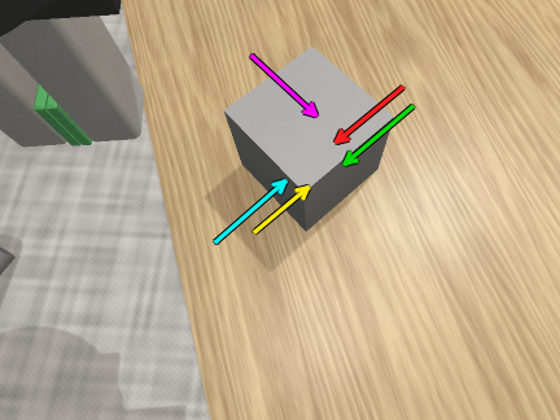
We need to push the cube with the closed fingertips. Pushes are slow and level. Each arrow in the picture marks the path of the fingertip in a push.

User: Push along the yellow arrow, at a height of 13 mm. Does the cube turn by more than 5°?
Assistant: Yes.
